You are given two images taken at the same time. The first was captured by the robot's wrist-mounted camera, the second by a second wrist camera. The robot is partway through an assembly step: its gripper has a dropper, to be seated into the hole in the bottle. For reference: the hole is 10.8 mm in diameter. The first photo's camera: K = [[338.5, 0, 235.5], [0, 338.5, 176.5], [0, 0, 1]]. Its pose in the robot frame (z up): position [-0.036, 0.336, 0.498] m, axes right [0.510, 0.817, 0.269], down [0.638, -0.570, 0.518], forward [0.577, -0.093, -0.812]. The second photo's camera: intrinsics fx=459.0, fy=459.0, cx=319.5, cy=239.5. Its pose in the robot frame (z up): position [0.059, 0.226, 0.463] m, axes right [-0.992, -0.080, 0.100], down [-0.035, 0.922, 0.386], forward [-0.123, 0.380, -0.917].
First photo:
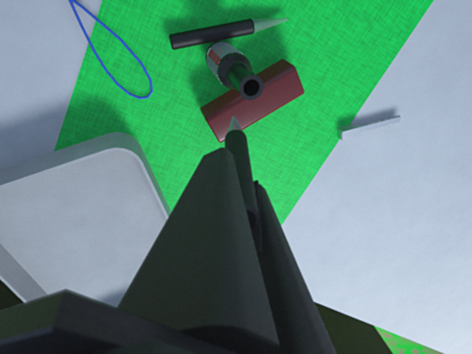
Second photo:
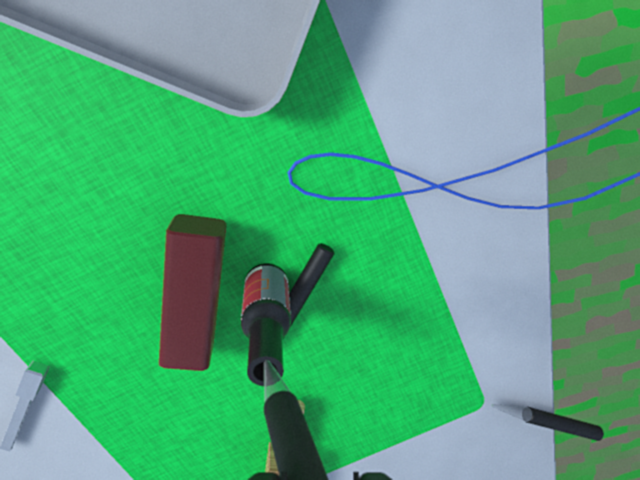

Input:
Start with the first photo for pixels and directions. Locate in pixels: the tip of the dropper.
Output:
(233, 117)
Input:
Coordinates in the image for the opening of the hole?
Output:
(251, 87)
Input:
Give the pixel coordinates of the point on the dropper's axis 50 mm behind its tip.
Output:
(237, 157)
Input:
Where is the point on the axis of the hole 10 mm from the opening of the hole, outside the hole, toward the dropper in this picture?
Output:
(256, 92)
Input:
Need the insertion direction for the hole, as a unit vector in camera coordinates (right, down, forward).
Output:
[-0.27, -0.52, 0.81]
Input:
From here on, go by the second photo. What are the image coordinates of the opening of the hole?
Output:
(265, 371)
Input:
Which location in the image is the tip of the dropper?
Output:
(267, 362)
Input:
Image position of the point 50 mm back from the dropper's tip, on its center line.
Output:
(293, 445)
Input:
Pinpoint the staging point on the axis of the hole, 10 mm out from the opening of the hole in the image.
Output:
(265, 387)
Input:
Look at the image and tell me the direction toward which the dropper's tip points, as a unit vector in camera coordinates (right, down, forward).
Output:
[-0.25, -0.21, 0.94]
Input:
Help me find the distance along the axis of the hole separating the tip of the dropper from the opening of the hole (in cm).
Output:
1.92 cm
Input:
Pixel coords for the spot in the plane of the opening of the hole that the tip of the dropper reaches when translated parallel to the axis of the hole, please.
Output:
(267, 333)
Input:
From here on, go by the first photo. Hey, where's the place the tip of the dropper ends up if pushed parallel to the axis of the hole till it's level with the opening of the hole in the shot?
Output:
(225, 106)
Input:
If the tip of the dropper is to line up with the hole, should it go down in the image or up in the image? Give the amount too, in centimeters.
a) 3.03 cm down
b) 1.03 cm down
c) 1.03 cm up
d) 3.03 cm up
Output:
c
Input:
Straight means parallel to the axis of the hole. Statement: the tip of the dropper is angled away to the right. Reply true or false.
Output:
true
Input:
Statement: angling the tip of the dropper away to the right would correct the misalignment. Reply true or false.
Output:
false
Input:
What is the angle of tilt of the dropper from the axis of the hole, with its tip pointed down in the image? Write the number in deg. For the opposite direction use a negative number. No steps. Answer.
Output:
+1.3
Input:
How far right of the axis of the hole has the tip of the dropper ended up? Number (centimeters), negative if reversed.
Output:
-1.67
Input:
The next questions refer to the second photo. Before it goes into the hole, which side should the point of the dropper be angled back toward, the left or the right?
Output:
It should be angled back toward the right.
